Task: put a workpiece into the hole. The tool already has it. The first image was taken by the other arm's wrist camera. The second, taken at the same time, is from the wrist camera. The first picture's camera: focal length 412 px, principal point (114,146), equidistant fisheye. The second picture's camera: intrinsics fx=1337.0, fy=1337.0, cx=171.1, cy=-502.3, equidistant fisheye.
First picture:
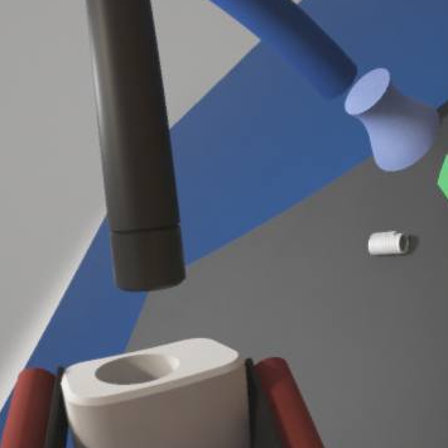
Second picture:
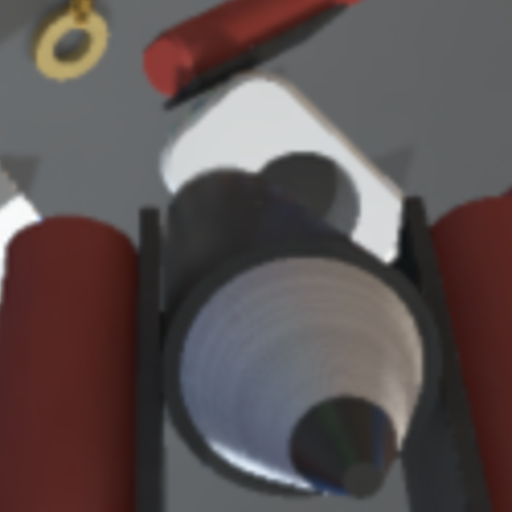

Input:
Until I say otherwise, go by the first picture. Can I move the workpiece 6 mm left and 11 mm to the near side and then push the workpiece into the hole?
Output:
Not yet. Swing the workpiece's tail end 2° left and 2° to the far side, pivoting on its leading end. Then make that move, and push it straight in.
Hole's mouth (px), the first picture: (136,368)
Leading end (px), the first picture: (150,284)
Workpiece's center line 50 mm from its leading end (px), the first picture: (129,90)
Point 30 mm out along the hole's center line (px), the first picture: (118,242)
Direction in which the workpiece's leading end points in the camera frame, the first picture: [0.11, 0.98, -0.14]
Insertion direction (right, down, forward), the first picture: [0.14, 0.97, -0.18]
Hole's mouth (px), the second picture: (301,207)
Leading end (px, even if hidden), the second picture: (225,222)
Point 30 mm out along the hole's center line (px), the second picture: (318,231)
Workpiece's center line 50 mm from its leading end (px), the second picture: (243,257)
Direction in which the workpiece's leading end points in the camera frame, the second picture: [0.00, 0.44, 0.90]
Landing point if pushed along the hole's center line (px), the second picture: (222,208)
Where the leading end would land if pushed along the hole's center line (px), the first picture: (159,349)
